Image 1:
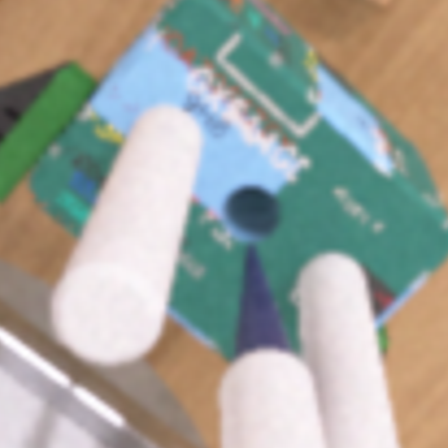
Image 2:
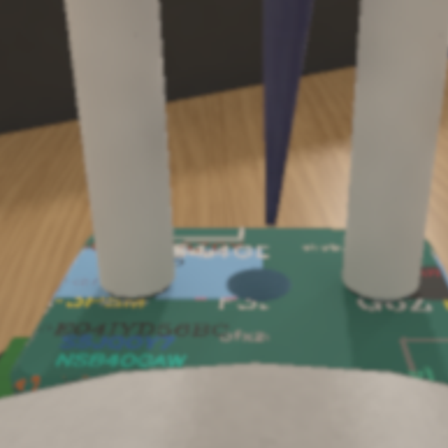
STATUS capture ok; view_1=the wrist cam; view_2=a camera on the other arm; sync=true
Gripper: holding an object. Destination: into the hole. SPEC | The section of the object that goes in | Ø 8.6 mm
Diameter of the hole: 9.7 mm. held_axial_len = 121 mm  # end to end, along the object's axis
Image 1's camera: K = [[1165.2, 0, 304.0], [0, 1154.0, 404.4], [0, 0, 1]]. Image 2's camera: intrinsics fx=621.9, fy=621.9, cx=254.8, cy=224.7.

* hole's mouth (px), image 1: (251, 213)
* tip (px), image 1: (250, 248)
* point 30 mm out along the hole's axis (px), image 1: (247, 278)
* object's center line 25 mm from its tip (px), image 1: (258, 313)
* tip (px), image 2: (270, 224)
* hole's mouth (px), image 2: (258, 284)
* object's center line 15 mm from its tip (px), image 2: (279, 117)
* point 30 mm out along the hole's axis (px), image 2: (259, 79)
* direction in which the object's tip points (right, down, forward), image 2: [-0.06, 0.91, 0.41]
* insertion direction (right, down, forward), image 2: [0.00, 0.90, 0.43]
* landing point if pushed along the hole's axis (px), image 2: (269, 290)
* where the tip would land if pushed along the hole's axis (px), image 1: (252, 227)
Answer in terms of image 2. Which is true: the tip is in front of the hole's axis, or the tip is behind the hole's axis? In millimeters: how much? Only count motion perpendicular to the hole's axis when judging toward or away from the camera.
in front, 1.7 mm
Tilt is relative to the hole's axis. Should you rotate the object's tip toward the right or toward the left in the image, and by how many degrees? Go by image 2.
Toward the right, 4°
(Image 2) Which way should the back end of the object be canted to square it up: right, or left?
It should be canted left.
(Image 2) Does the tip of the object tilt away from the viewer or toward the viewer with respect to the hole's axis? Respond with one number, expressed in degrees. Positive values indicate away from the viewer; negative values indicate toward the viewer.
-1
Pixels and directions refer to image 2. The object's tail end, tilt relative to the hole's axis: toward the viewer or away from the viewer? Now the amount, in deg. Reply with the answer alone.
away, 1 degree
